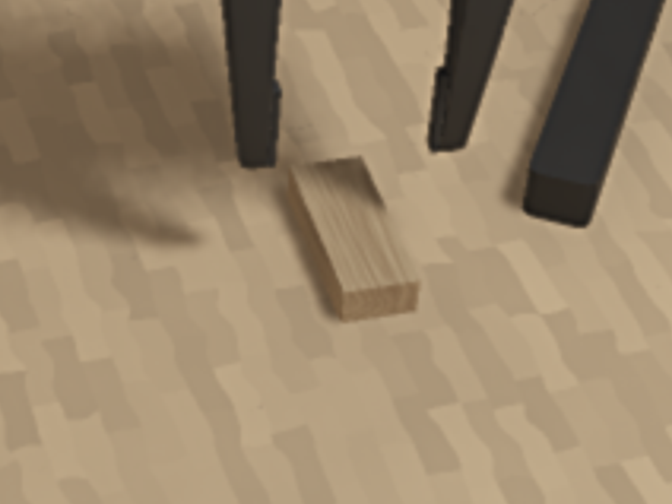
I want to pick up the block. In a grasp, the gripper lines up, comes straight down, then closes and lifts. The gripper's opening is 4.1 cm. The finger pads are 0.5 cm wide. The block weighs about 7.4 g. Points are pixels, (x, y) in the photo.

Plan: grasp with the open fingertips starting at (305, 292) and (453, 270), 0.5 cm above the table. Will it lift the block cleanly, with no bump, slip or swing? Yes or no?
Yes
